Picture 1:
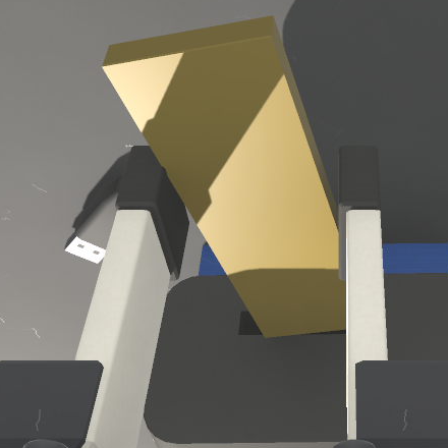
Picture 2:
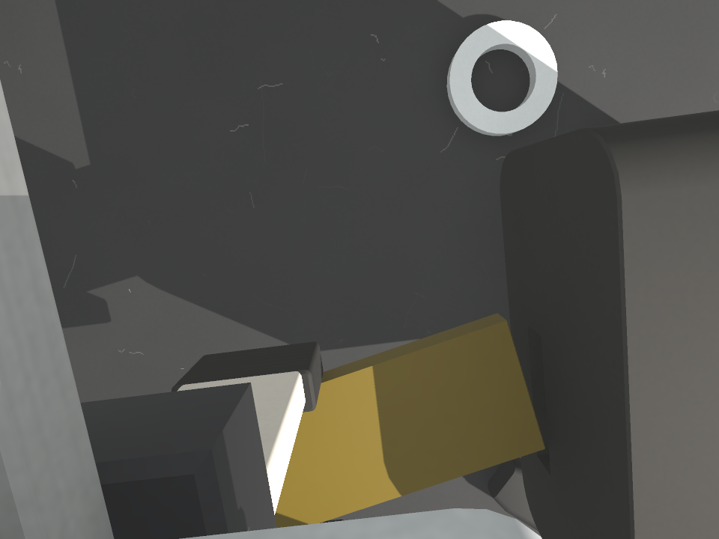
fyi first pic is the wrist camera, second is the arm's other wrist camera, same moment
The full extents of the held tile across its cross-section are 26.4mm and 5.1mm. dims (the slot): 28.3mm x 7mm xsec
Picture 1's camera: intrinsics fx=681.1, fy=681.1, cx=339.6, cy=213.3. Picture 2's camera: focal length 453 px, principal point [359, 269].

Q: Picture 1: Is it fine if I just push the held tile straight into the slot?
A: Not yet. Swing the held tile's back end 12° right, pivoting on its tip. Shift the held tile 5.4 mm left and 3.2 mm away from the camera. Then push it straight in.
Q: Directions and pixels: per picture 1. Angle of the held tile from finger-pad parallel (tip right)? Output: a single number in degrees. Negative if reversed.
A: 12
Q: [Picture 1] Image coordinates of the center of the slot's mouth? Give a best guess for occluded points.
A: [295, 322]
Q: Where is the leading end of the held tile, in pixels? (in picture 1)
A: [317, 323]
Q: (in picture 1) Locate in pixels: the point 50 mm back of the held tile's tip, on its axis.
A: [257, 193]
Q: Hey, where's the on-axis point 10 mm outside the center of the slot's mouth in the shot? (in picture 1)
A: [293, 300]
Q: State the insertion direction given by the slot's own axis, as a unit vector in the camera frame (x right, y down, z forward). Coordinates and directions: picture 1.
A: [0.00, 0.65, 0.76]
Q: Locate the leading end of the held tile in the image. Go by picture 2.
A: [521, 380]
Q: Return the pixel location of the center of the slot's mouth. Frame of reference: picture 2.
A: [538, 399]
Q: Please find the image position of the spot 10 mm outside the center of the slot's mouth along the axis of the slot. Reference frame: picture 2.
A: [487, 405]
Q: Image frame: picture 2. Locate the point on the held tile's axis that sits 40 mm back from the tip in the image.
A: [321, 447]
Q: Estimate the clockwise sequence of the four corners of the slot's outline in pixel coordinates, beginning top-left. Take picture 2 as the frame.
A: [527, 325], [541, 336], [550, 475], [536, 455]
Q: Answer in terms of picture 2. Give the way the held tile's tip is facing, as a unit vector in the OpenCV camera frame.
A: [0.95, -0.33, -0.03]
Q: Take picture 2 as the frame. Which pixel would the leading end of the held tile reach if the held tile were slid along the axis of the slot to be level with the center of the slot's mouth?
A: [542, 377]
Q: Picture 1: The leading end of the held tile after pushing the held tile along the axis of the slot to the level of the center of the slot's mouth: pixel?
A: [318, 331]
